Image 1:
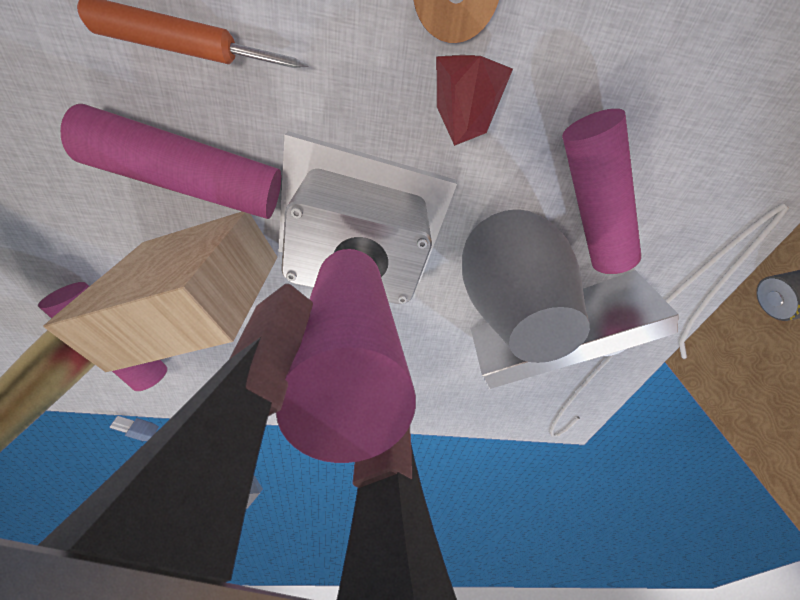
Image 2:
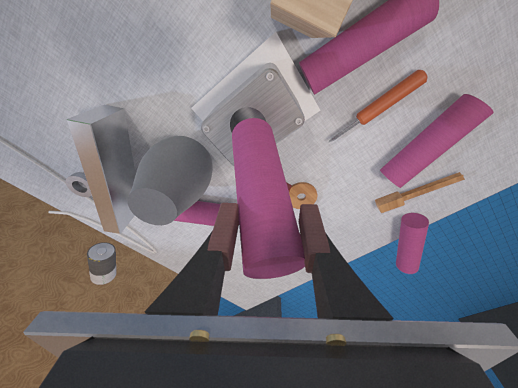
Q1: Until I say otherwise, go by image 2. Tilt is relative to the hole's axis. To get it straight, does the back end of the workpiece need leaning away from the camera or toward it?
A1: Toward the camera

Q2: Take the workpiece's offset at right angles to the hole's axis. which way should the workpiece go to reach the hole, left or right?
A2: left

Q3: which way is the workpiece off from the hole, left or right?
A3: right

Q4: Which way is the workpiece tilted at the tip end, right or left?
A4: Left

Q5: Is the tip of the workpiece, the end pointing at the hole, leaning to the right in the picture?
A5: No

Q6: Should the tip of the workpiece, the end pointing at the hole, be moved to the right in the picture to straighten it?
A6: Yes

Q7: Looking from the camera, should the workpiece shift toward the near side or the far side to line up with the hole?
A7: Far side

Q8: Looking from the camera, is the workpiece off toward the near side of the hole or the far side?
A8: Near side
